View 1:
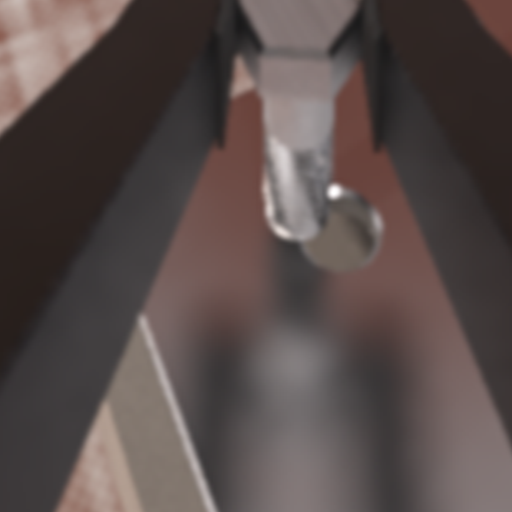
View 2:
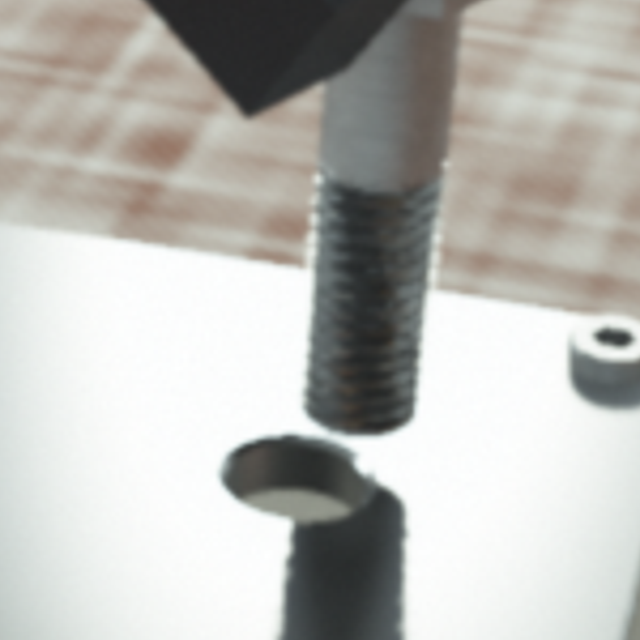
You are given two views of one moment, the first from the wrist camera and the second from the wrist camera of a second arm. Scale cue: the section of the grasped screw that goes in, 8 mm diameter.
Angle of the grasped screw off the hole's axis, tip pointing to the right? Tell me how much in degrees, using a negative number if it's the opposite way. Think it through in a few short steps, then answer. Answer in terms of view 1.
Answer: Tip at (298, 209)
30 mm back along its center line: (298, 50)
If it were straight, that would be at (298, 50)
The difference has a component of 0.0 px to the left
At about 9.2 px/mm, that's 0.0 / 9.2 = 0.0 mm
Its back end leans asin(0.0 / 30) = 0° that way
Final answer: 0
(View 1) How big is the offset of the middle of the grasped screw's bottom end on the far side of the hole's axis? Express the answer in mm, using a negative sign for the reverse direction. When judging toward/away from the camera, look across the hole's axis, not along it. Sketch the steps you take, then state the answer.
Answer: View 1: tip at (298, 209), hole at (339, 229)
View 2: tip at (358, 409), hole at (297, 475)
Let g be the gap along the axis, d the offset away from view 1's camera, and s the offset to the right in view 1
s ≈ -5.0 mm
In view 1 it looks 1.8 mm out along the axis: 0.49 g + 0.87 d + 0.03 s = 1.8
In view 2 it looks 4.5 mm out along the axis: 0.83 g - 0.35 d - 0.43 s = 4.5
Solving: g = 3.1 mm, d = 0.5 mm
Final answer: 0.5
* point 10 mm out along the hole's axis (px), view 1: (341, 181)
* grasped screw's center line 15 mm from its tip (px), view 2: (378, 202)
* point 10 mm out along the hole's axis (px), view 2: (308, 341)
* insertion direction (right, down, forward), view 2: [0.01, 0.80, 0.61]
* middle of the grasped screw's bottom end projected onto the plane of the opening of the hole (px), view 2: (354, 449)
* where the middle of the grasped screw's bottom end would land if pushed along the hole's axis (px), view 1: (298, 223)
